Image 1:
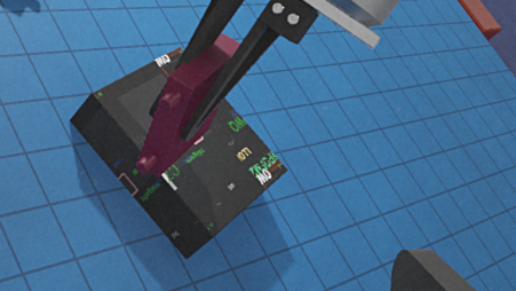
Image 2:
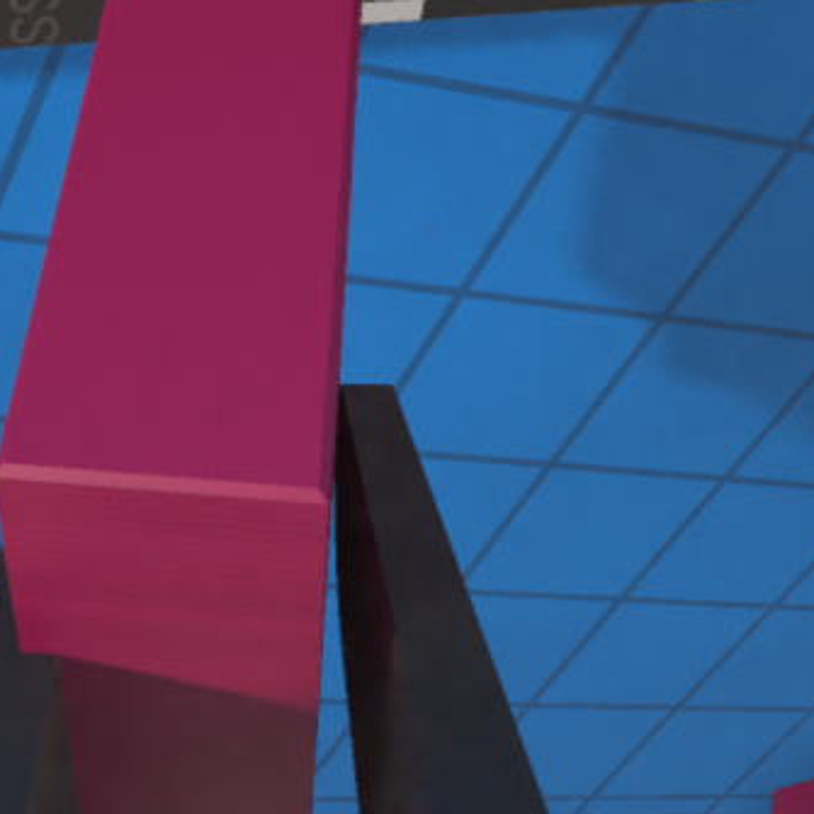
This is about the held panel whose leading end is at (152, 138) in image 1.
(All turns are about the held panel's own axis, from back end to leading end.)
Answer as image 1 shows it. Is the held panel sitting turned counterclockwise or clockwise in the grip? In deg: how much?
counterclockwise, 6.1°

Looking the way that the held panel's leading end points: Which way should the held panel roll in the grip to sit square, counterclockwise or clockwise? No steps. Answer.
counterclockwise

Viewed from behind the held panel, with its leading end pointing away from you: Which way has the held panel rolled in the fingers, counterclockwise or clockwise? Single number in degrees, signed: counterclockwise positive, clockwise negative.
-6.1
